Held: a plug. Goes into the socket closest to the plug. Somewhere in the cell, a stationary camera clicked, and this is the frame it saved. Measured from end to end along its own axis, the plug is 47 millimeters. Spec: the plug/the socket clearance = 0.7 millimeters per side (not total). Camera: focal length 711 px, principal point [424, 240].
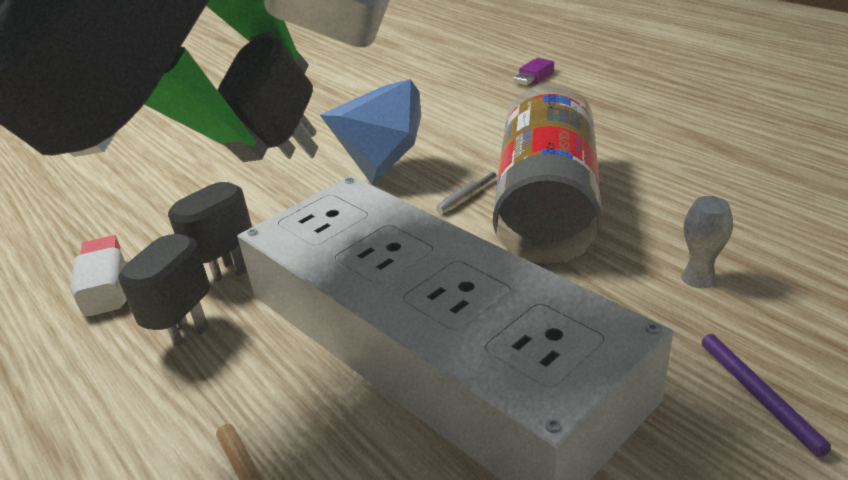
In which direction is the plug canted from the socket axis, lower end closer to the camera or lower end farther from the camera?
Farther
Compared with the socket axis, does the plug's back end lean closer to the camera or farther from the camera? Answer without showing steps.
Closer
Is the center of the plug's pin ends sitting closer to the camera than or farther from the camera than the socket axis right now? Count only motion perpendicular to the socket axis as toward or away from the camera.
Closer
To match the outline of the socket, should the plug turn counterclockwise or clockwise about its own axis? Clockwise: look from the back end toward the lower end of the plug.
Clockwise
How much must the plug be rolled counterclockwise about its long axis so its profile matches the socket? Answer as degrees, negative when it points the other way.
-22.2
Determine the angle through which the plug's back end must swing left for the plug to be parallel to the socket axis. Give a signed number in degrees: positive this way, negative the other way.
-22.7
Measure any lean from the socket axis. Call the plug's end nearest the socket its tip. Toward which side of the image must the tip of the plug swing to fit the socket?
Left
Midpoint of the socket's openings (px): [322, 218]
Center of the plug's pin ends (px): [308, 144]
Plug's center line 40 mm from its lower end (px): [255, 81]
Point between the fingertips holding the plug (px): [277, 112]
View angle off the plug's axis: 53.6°
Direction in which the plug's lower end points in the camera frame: [0.40, 0.53, 0.74]
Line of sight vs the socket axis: 57.9°
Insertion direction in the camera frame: [0.08, 0.81, 0.57]
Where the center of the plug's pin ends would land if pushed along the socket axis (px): [323, 223]
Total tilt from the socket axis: 26.4°
